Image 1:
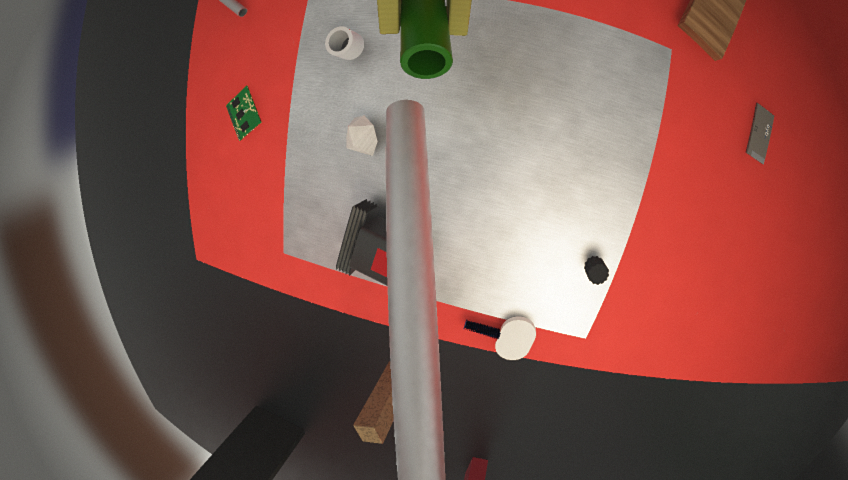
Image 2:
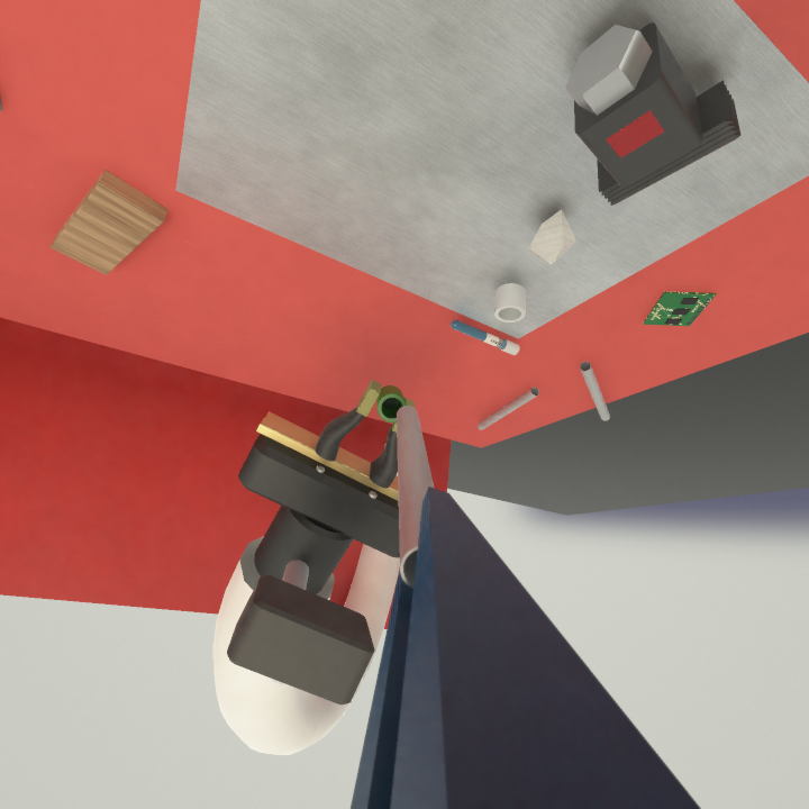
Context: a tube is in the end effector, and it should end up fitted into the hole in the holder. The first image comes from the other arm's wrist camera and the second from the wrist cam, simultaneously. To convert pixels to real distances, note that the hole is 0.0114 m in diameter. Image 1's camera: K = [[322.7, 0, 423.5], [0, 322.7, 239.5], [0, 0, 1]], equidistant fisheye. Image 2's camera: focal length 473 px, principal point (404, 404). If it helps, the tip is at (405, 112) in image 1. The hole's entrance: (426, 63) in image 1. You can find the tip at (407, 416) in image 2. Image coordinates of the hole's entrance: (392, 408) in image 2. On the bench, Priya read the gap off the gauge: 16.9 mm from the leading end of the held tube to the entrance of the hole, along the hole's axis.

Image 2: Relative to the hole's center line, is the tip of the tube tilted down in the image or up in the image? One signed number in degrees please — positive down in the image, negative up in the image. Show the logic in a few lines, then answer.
Tip at (407, 416)
50 mm back along its center line: (410, 446)
If it were straight, that would be at (415, 441)
The difference has a component of 4.9 px down in the image
At about 2.5 px/mm, that's 4.9 / 2.5 = 2.0 mm
Its rear end leans asin(2.0 / 50) = 2° that way, so its tip points up in the image
So: -2

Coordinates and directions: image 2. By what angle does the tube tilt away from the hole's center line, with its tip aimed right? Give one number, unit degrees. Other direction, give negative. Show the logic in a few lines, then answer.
Tip at (407, 416)
50 mm back along its center line: (410, 446)
If it were straight, that would be at (415, 441)
The difference has a component of 5.0 px left
At about 2.56 px/mm, that's 5.0 / 2.56 = 2.0 mm
Its rear end leans asin(2.0 / 50) = 2° that way, so its tip points right
So: 2

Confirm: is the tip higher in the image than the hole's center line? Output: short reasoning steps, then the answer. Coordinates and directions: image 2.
Tip at (407, 416), hole at (392, 408)
Gap along the axis ≈ 16.9 mm
Pushed straight in, it lands at (405, 410)
Its miss has a component of 2.0 px down in the image
Scale that way ≈ 1.87 px/mm
Offset = 2.0 / 1.87 = 1.1 mm
So: No

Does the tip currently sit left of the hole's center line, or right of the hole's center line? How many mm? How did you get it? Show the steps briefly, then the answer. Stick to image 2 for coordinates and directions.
Tip at (407, 416), hole at (392, 408)
Gap along the axis ≈ 16.9 mm
Pushed straight in, it lands at (405, 410)
Its miss has a component of 13.1 px right
Scale that way ≈ 1.89 px/mm
Offset = 13.1 / 1.89 = 6.9 mm
So: Right, 6.9 mm
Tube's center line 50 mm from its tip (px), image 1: (411, 295)
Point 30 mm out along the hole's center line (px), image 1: (431, 147)
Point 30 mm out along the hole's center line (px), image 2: (394, 419)
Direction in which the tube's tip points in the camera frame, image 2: [-0.02, -0.21, 0.98]
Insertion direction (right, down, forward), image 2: [-0.06, -0.17, 0.98]
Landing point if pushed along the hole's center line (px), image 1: (405, 68)
